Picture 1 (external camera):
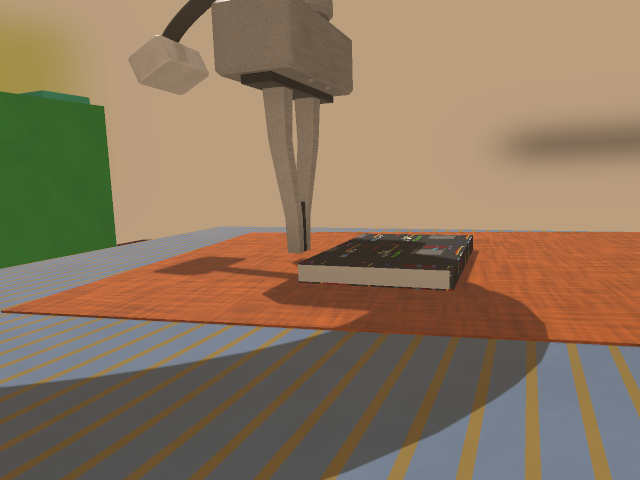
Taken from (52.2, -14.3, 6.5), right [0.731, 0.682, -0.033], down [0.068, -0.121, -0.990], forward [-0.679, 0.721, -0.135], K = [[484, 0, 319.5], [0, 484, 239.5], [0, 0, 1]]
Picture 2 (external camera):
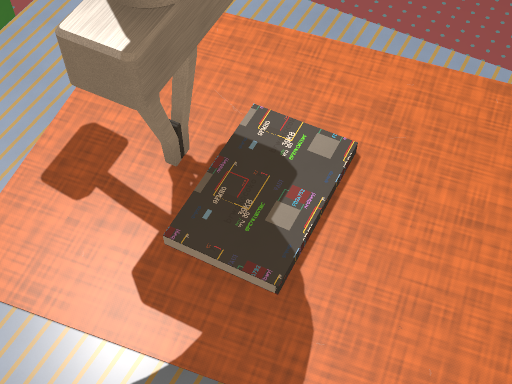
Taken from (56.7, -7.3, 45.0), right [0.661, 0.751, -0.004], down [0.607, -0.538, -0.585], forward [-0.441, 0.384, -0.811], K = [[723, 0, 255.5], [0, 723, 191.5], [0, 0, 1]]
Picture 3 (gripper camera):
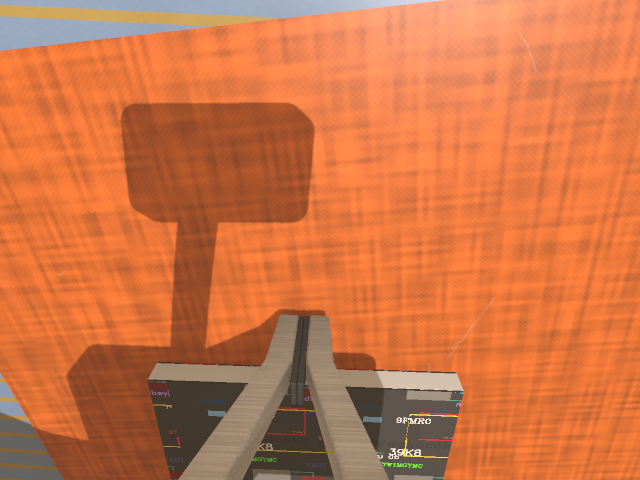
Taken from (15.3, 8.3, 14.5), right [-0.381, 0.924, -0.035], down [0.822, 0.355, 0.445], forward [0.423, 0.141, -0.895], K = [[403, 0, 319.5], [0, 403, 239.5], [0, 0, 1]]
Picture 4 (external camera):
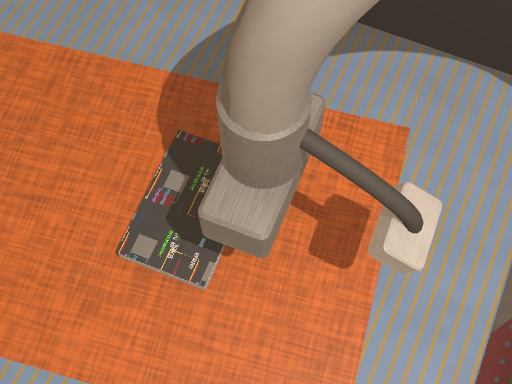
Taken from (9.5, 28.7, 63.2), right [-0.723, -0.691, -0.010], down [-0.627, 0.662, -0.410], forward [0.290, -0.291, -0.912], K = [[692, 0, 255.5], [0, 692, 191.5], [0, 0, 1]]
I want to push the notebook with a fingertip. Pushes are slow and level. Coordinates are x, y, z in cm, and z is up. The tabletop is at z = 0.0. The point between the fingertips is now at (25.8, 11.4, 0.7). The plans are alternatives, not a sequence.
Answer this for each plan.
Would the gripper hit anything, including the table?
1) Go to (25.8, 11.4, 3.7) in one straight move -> No
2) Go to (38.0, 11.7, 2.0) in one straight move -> Yes
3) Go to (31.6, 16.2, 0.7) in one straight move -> Yes
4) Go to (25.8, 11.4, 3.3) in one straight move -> No
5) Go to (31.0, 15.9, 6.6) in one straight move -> No
